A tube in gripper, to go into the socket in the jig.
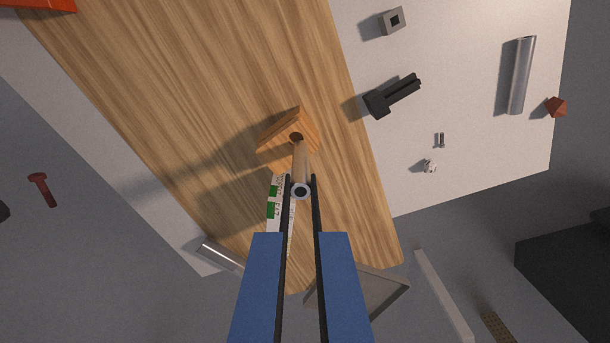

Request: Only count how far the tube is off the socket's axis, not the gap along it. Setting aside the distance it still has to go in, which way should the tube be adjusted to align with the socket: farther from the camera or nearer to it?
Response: Nearer
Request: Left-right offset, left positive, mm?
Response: -4.8 mm
